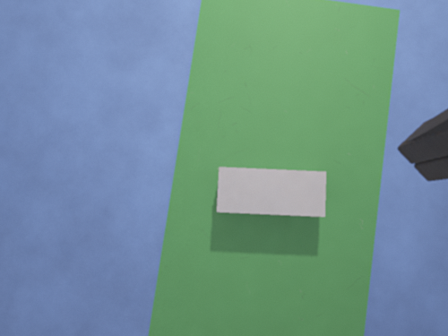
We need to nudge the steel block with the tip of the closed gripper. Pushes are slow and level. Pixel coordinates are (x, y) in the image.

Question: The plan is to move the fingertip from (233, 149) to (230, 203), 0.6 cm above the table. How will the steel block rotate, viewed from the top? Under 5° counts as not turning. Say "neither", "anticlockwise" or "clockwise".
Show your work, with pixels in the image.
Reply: In the image, it goes mostly down.
The center of mass is at (270, 192).
The push's line passes left of the center of mass.
Pushing down, left of the center of mass, turns it counterclockwise.
Answer: anticlockwise
